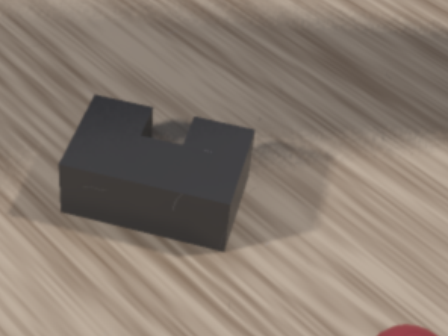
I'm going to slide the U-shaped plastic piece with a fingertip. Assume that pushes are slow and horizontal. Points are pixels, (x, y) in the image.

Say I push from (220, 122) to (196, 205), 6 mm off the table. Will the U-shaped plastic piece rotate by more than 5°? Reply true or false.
true
